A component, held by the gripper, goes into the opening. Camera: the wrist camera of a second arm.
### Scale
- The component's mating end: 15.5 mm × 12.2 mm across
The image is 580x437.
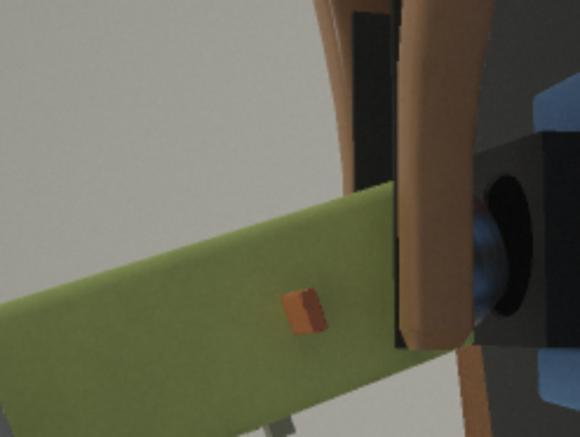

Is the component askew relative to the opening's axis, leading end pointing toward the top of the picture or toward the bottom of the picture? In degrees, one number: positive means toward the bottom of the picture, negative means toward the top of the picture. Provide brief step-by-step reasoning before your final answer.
Leading end at (477, 246)
30 mm back along its center line: (212, 339)
If it were straight, that would be at (189, 244)
The difference has a component of 94.1 px toward the bottom of the picture
At about 10.4 px/mm, that's 94.1 / 10.4 = 9.0 mm
Its tail end leans asin(9.0 / 30) = 17° that way, so its leading end points toward the top of the picture
Final answer: -17
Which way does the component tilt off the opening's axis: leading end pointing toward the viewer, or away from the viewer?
away
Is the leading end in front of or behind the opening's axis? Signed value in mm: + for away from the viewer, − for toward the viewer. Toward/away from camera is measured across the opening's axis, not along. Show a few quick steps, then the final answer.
Leading end at (477, 246), opening at (502, 246)
Gap along the axis ≈ 4.4 mm
Pushed straight in, it lands at (514, 246)
Its miss has a component of 12.7 px toward the viewer
Scale that way ≈ 3.62 px/mm
Offset = 12.7 / 3.62 = 3.5 mm
Final answer: -3.5
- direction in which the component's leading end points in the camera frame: [0.83, -0.34, 0.44]
